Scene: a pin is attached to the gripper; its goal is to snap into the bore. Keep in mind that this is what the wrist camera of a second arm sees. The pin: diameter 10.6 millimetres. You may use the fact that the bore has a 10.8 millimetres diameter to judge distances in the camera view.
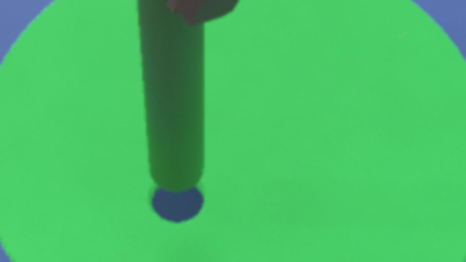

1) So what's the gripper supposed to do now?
It's lined up and straight, so slide it straight in.
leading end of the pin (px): [176, 167]
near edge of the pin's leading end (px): [177, 191]
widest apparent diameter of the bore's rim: 54 px
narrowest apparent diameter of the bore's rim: 46 px
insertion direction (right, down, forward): [0.02, 0.54, 0.84]
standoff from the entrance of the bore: 11.3 mm
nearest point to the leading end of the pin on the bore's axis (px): [176, 168]
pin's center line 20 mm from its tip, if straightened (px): [174, 107]
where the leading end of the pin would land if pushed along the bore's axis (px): [177, 197]
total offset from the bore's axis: 0.0 mm
